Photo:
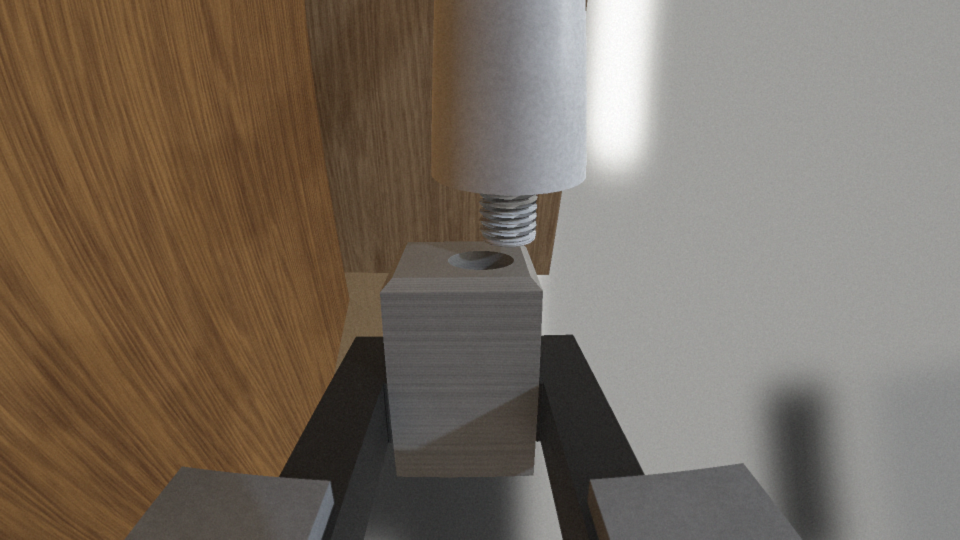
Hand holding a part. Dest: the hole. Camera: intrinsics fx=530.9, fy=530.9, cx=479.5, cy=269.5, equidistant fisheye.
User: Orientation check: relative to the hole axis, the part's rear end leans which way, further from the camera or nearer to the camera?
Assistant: Nearer

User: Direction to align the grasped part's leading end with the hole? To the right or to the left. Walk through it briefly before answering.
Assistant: Tip at (507, 236), hole at (480, 259)
Gap along the axis ≈ 3.7 mm
Pushed straight in, it lands at (507, 257)
Its miss has a component of 26.6 px to the right
Scale that way ≈ 5.75 px/mm
Offset = 26.6 / 5.75 = 4.6 mm
Answer: Left

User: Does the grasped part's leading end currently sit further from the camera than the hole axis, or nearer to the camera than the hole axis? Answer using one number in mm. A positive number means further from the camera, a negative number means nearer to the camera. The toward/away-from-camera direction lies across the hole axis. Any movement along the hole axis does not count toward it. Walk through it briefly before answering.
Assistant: Tip at (507, 236), hole at (480, 259)
Gap along the axis ≈ 3.7 mm
Pushed straight in, it lands at (507, 257)
Its miss has a component of 2.5 px further from the camera
Scale that way ≈ 1.63 px/mm
Offset = 2.5 / 1.63 = 1.5 mm
Answer: 1.5
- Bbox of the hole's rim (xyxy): [448, 251, 513, 269]
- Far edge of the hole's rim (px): (481, 250)
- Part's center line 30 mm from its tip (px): (509, 61)
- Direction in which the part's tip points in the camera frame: [0.01, 0.90, 0.45]
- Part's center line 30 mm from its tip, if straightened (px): (508, 61)
